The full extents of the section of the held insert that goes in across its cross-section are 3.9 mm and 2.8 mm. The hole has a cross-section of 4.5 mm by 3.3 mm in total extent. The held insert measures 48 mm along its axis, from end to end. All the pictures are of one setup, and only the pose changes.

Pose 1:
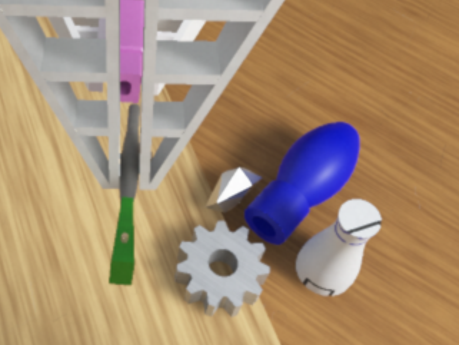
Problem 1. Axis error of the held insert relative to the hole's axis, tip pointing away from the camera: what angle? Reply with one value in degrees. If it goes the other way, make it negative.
0
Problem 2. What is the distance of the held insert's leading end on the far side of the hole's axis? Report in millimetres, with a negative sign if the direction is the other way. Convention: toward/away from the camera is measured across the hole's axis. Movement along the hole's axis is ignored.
0.2
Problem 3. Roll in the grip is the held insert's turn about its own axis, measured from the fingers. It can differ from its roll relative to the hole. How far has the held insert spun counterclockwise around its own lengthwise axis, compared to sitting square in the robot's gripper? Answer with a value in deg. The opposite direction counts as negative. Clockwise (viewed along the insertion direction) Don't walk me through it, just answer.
-4
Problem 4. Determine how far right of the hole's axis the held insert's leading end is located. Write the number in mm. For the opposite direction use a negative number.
2.4
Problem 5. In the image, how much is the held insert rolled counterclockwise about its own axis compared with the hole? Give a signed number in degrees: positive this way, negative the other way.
-1
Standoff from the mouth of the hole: 7.9 mm

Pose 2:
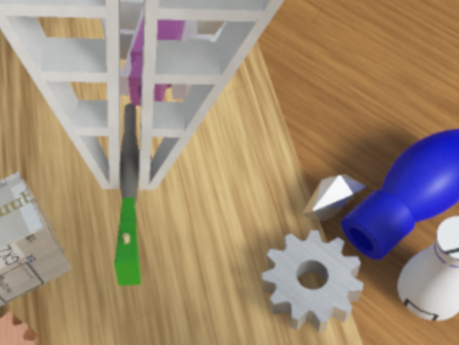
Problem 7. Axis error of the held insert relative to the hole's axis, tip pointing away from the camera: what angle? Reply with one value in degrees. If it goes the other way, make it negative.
4
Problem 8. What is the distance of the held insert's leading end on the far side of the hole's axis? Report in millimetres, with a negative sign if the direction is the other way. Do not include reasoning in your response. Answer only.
1.9
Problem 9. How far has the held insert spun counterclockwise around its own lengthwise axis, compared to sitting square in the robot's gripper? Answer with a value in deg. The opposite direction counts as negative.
6
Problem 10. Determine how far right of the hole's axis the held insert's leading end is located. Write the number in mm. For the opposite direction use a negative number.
-2.1
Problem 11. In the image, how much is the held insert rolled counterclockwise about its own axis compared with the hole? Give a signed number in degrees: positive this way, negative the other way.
1
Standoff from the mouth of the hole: 5.2 mm

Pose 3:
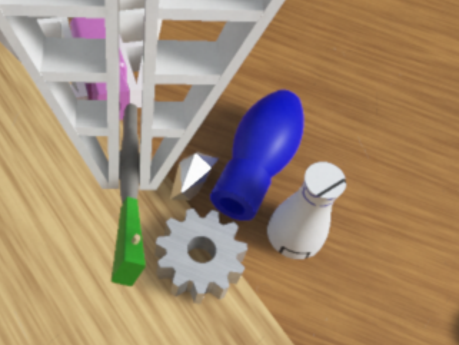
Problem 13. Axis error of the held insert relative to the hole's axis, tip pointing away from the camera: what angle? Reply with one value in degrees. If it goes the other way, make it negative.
4
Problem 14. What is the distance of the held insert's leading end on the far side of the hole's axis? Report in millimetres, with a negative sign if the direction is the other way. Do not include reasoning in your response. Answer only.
-1.2
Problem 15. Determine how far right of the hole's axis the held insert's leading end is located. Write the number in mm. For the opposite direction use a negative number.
3.6
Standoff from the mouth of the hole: 4.0 mm

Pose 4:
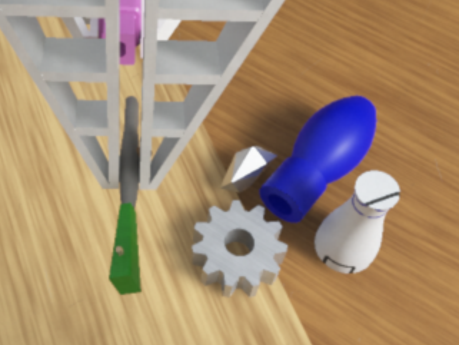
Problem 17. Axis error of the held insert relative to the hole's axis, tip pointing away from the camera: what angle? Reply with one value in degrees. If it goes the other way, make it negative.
-8
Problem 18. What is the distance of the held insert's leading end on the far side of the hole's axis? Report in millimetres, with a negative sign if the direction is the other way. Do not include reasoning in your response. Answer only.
6.2
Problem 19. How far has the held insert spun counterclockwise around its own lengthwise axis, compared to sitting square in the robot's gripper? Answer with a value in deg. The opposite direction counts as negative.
18
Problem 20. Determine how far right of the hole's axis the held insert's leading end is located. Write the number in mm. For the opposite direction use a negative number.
3.4
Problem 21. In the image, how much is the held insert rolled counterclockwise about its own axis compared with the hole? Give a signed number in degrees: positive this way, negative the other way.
18
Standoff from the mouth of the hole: 11.7 mm

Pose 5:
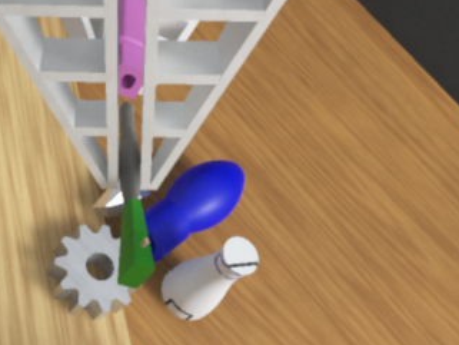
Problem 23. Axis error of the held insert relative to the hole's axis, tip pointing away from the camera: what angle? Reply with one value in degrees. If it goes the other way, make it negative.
-2
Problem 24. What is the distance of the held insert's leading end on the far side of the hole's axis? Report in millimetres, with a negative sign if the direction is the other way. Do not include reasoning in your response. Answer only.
1.0
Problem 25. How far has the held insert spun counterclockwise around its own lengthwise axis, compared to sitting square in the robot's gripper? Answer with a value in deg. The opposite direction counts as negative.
-28
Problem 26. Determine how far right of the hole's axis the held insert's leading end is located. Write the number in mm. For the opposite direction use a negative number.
-0.4
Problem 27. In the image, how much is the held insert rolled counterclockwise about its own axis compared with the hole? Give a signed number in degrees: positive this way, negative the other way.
-3
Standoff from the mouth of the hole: 8.6 mm

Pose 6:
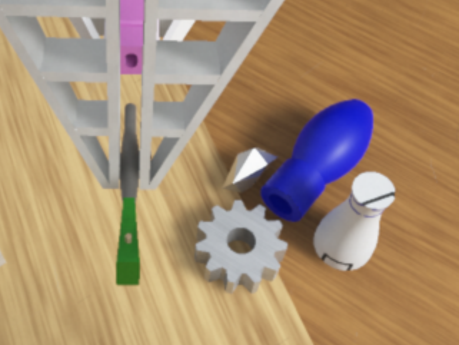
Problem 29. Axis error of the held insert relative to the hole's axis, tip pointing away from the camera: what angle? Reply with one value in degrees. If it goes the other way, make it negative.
0
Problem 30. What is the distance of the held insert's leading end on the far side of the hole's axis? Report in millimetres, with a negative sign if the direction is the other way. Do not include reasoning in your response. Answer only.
0.0
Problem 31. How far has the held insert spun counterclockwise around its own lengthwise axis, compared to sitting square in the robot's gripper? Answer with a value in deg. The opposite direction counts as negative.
0
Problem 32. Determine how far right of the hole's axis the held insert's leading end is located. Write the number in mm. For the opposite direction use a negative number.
0.0
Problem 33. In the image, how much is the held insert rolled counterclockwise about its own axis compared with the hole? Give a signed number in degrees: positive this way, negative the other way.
0
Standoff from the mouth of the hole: 19.4 mm

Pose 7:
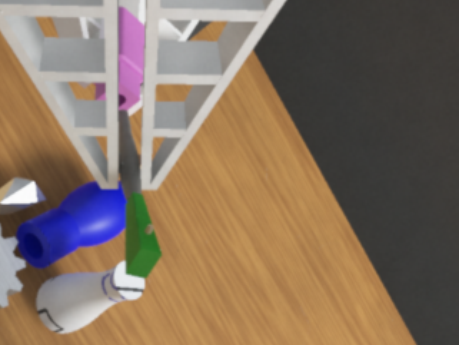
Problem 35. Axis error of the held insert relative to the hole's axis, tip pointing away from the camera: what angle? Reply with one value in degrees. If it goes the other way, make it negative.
5
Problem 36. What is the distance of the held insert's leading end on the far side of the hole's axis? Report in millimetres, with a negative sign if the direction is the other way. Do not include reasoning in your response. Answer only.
0.5
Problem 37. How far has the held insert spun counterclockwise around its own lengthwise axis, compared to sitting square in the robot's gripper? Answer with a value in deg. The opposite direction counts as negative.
-23
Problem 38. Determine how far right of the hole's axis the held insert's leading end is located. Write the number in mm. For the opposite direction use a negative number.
1.0
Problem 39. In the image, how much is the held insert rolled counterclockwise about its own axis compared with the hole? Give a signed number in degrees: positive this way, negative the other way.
20
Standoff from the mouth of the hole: 4.8 mm

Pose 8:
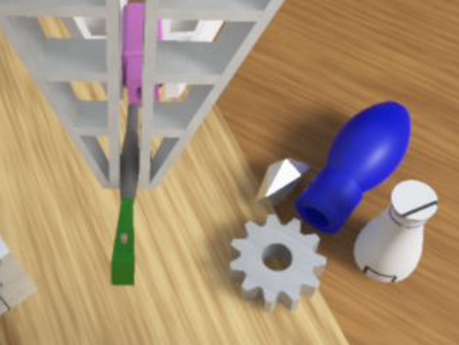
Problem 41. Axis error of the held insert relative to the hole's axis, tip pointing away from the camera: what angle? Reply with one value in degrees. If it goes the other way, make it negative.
0
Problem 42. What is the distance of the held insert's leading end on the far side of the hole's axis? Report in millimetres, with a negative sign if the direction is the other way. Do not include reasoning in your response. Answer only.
0.2
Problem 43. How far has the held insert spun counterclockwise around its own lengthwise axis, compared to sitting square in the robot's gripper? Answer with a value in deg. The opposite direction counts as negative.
0
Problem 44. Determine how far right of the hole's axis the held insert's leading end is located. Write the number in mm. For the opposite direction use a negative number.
-2.3
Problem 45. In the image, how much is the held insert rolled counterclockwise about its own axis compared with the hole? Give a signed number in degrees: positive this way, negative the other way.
-5
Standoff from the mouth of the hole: 5.7 mm
